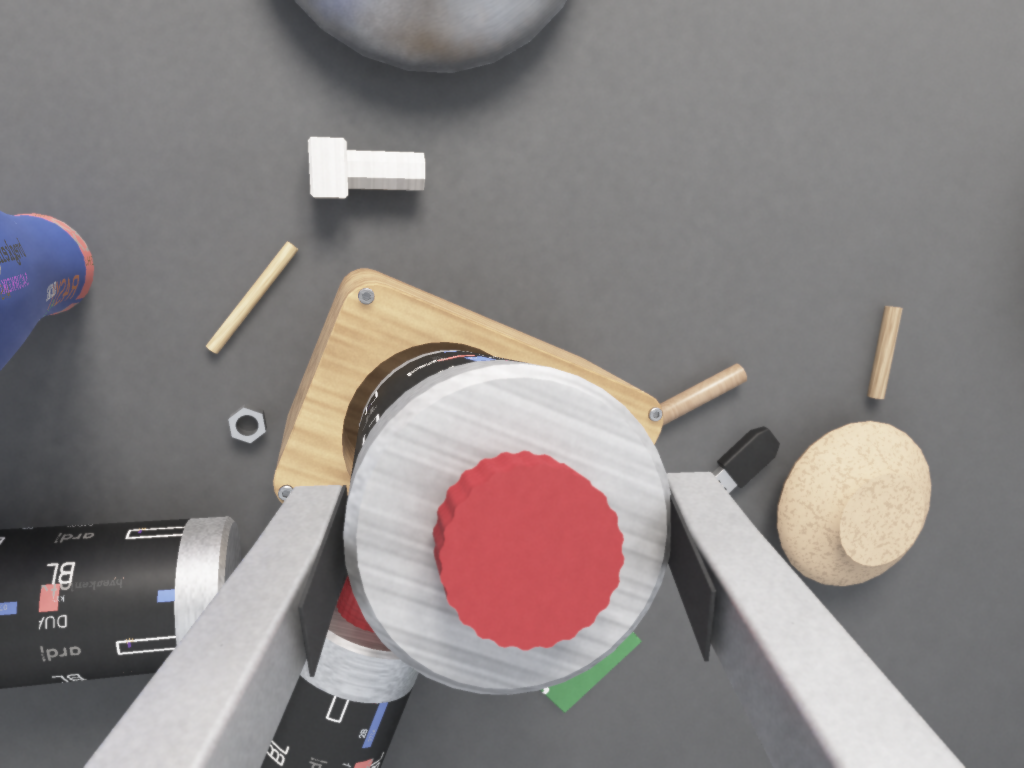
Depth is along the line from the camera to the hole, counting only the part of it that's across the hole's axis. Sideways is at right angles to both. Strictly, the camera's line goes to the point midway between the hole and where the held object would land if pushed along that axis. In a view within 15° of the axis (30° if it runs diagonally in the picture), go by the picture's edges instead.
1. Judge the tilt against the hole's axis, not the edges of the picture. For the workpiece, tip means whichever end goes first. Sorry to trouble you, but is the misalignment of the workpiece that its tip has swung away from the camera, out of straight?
Yes

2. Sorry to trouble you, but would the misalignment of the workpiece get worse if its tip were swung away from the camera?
Yes

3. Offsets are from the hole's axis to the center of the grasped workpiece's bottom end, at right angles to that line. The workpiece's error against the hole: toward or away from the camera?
Toward

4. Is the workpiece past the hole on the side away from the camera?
No
